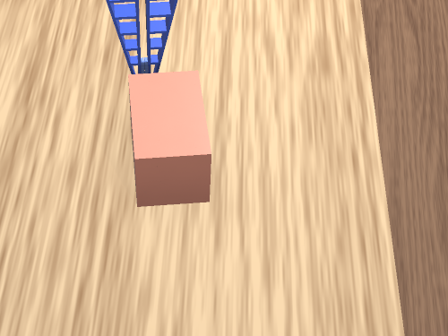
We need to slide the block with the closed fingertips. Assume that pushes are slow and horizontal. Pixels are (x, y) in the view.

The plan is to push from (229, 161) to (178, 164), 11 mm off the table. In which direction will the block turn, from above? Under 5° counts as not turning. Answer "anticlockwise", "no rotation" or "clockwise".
clockwise
